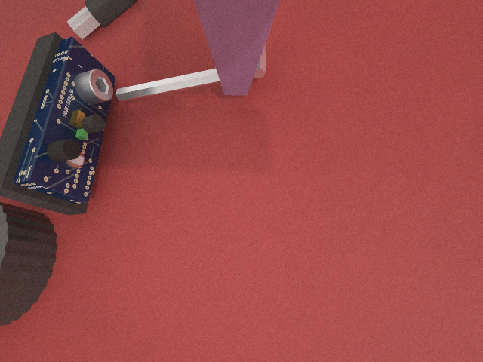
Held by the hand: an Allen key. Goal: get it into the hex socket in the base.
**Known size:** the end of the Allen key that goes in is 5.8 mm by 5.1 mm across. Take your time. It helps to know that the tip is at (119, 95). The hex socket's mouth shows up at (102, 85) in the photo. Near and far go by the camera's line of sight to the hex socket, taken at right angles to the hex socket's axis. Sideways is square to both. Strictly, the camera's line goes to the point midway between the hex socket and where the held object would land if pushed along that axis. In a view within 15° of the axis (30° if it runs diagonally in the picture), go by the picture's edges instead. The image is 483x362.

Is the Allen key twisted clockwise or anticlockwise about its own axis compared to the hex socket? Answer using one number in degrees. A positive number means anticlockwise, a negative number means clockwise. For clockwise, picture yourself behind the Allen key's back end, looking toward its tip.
1
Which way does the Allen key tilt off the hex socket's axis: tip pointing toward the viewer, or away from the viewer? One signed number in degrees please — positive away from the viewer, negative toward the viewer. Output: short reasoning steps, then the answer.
If it were straight, the Allen key would be seen about 53° from end-on
It's seen about 54° from end-on
Its back end leans 54 - 53 = 1° away from the viewer, so its tip points toward the viewer
Answer: -1
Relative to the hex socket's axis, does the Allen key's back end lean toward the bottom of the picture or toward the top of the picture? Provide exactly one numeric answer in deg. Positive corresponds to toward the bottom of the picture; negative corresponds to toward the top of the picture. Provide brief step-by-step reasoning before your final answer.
Tip at (119, 95)
50 mm back along its center line: (222, 74)
If it were straight, that would be at (221, 70)
The difference has a component of 4.8 px toward the bottom of the picture
At about 2.67 px/mm, that's 4.8 / 2.67 = 1.8 mm
Its back end leans asin(1.8 / 50) = 2° that way, so its tip points toward the top of the picture
Answer: 2
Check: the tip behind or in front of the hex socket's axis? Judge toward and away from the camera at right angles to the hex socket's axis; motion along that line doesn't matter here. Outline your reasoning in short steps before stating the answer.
Tip at (119, 95), hex socket at (102, 85)
Gap along the axis ≈ 2.0 mm
Pushed straight in, it lands at (116, 96)
Its miss has a component of 8.6 px away from the viewer
Scale that way ≈ 1.48 px/mm
Offset = 8.6 / 1.48 = 5.8 mm
Answer: behind
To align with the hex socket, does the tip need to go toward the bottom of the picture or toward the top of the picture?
up
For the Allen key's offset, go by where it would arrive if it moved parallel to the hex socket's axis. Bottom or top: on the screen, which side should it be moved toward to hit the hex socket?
top
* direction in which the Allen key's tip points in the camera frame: [-0.96, 0.08, 0.28]
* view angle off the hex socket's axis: 51 degrees
